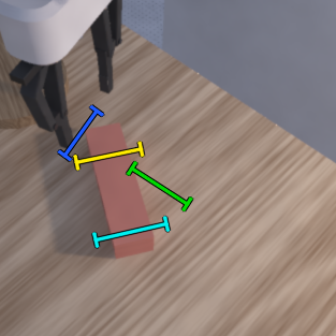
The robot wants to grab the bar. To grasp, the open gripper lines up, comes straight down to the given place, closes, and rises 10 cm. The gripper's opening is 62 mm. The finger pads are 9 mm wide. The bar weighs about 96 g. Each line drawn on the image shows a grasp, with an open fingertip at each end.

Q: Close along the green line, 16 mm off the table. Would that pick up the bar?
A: No
